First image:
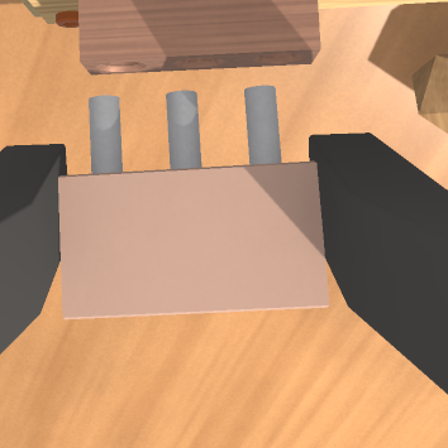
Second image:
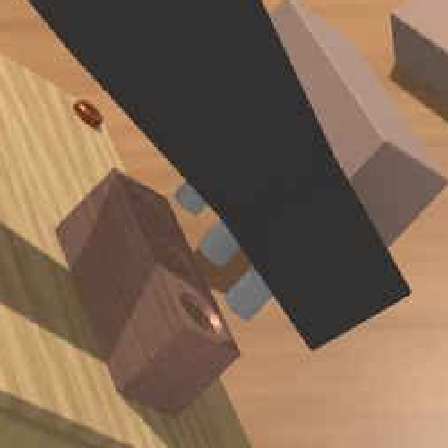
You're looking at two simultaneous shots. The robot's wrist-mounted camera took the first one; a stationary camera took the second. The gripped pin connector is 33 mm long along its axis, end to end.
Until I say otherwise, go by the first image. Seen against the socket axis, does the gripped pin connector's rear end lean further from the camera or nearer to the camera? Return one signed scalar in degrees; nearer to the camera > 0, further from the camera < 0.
+2.2
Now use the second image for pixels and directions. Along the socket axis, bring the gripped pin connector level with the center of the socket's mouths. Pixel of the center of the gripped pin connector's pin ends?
[189, 275]
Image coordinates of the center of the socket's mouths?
[175, 257]
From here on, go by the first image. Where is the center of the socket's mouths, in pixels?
[199, 62]
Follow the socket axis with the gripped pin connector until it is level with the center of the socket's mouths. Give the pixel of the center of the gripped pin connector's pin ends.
[180, 65]
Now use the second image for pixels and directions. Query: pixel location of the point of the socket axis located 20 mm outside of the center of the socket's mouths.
[272, 159]
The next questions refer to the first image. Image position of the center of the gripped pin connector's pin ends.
[181, 93]
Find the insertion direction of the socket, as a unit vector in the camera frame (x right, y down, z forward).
[-0.03, -0.99, 0.14]
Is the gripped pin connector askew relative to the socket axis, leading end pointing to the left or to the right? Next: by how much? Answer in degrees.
1.1° left
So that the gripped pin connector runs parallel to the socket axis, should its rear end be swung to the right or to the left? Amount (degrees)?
1.1° left
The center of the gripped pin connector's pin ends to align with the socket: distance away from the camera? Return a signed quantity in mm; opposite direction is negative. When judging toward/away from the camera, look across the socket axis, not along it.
-2
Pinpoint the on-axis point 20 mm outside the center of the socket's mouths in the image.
[205, 194]
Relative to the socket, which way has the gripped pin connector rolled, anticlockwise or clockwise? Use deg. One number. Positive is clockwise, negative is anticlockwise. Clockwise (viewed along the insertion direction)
+1.7
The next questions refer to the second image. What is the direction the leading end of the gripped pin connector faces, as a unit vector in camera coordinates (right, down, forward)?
[-0.67, 0.72, 0.20]
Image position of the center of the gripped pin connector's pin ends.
[210, 254]
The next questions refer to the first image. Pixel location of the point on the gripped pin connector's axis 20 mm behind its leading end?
[189, 224]
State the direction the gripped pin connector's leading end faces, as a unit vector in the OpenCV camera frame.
[-0.05, -0.98, 0.18]
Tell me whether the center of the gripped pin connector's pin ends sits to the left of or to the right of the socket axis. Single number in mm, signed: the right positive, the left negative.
-3
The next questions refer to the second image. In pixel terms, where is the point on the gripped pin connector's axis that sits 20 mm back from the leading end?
[304, 151]
